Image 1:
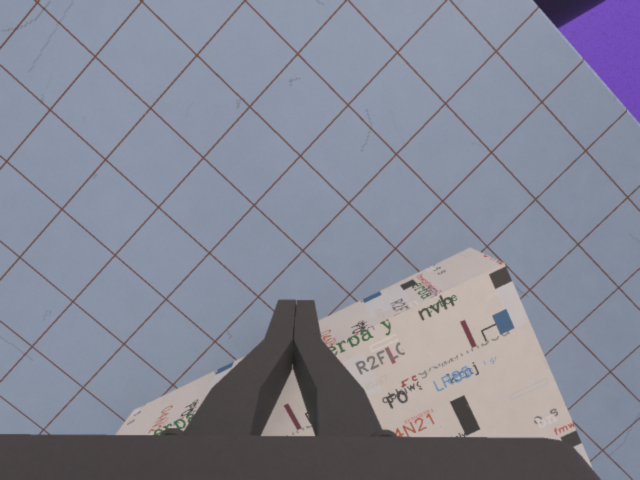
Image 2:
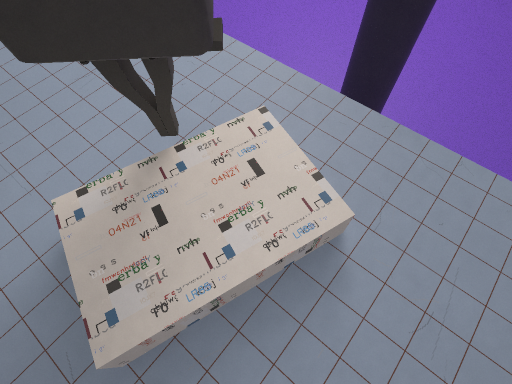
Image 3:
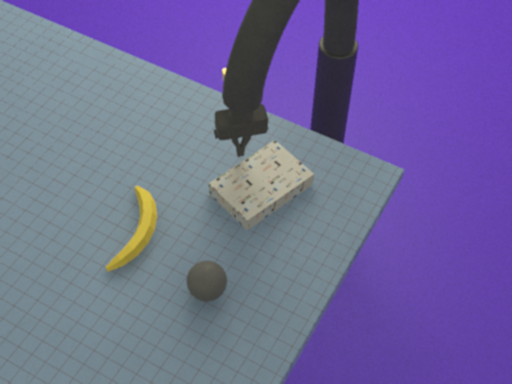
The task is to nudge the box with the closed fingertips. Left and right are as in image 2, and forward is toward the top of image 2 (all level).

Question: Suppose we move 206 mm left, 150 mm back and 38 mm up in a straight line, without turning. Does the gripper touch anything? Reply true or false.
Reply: false
